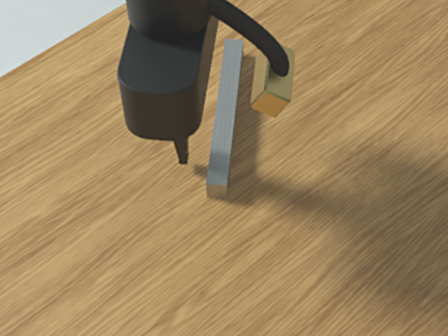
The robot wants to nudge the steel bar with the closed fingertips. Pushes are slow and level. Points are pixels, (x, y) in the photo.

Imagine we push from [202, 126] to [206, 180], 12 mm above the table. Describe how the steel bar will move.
It slides along with almost no turn.
